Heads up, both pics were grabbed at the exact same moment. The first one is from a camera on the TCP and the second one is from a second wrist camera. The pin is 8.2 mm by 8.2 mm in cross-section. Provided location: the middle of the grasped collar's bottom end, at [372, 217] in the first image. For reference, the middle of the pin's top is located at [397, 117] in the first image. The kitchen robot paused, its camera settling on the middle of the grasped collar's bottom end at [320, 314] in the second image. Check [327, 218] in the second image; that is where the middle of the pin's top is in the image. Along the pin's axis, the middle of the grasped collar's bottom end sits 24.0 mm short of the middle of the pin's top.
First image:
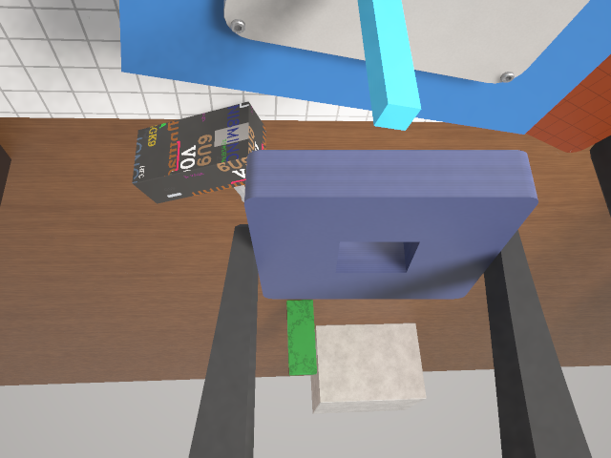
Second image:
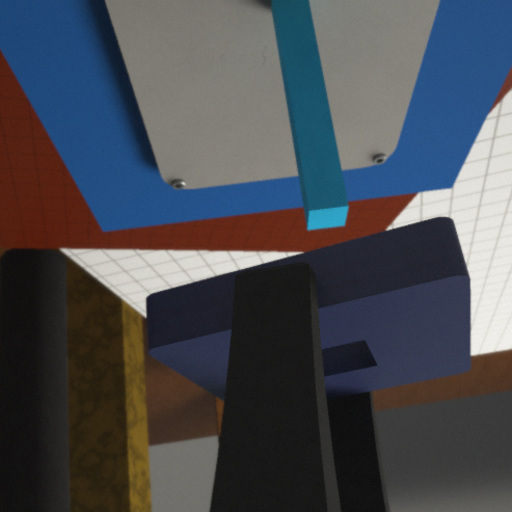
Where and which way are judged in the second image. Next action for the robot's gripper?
Tilt the grasped collar's rear end 3 degrees away from the camera, pivoting on its leading end. Twist it 16 degrees clockwise, as seen from its rear end. Shift the grasped collar 4 mm right and 7 mm away from the camera. Then slide it straight on.

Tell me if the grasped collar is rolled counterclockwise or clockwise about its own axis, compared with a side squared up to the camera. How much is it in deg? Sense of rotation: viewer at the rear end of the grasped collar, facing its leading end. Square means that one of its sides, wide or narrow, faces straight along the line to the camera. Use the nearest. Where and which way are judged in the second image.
9 degrees counterclockwise
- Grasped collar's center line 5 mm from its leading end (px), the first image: [373, 237]
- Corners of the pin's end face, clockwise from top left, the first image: [388, 103], [421, 109], [405, 130], [373, 126]
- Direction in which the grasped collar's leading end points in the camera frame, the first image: [0.00, -0.89, 0.46]
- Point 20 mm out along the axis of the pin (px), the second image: [342, 304]
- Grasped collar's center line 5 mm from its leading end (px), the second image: [325, 338]
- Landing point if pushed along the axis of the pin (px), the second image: [303, 205]
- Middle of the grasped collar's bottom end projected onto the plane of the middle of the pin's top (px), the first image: [361, 128]

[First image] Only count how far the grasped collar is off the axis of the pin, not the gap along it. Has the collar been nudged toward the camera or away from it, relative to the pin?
Away from it
